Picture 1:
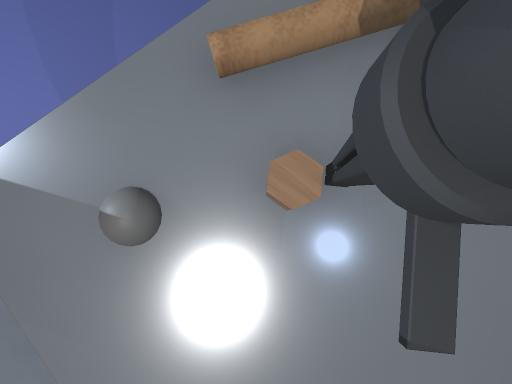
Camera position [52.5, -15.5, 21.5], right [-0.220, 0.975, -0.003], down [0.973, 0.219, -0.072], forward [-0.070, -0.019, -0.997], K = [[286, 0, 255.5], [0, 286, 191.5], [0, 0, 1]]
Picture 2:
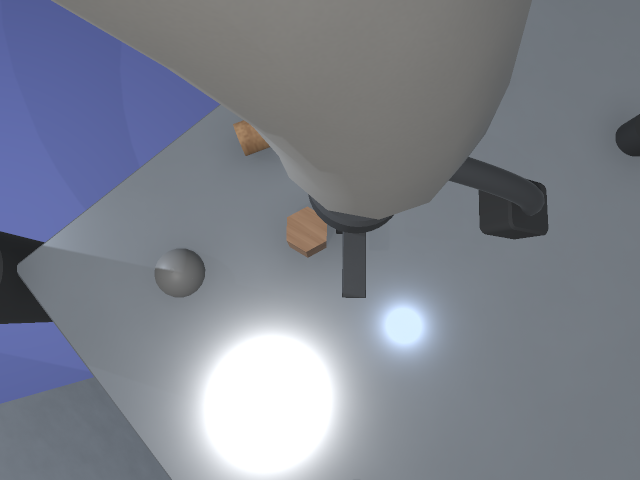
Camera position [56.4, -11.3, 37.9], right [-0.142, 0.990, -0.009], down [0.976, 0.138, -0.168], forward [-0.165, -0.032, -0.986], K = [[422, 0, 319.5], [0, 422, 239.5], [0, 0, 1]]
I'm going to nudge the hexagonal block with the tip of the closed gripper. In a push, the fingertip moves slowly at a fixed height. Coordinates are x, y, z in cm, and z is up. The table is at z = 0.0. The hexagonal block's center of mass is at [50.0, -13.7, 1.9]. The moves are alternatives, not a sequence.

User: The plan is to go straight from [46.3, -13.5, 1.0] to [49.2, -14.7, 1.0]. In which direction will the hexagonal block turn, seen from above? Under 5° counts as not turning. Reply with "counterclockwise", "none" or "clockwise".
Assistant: counterclockwise

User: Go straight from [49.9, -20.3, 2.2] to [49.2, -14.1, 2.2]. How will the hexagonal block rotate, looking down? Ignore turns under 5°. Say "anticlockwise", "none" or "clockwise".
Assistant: clockwise

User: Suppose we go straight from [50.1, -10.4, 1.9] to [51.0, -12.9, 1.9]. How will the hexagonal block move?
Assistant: It slides, and turns clockwise by about 20° (seen from above).
